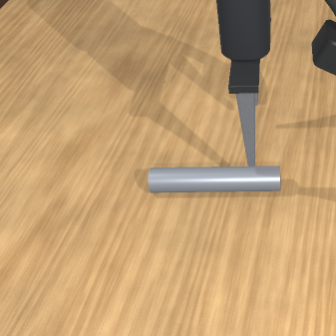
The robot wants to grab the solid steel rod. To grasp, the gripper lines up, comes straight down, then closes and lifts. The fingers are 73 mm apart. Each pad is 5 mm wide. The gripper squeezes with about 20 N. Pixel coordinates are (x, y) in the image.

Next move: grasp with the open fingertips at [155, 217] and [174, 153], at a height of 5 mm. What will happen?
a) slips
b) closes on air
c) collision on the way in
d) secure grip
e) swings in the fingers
d
